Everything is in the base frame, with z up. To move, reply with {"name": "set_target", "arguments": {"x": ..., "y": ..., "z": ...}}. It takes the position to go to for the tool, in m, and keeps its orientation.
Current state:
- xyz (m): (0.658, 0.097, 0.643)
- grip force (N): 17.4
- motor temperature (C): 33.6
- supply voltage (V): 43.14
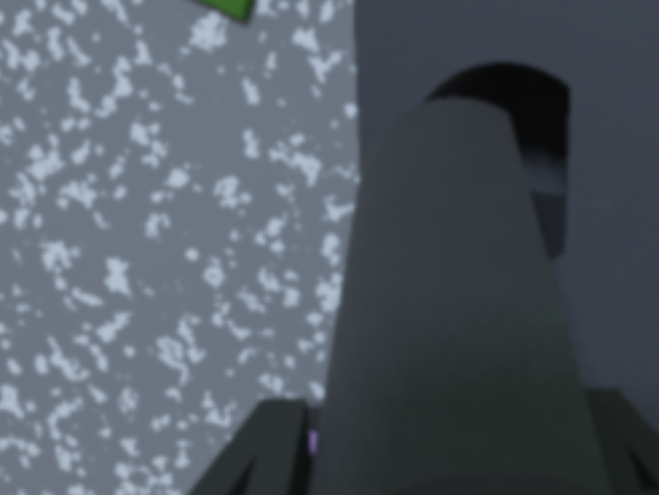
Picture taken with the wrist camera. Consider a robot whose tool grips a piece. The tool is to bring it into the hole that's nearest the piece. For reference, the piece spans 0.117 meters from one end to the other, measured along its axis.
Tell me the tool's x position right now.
0.658
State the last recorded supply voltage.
43.14 V
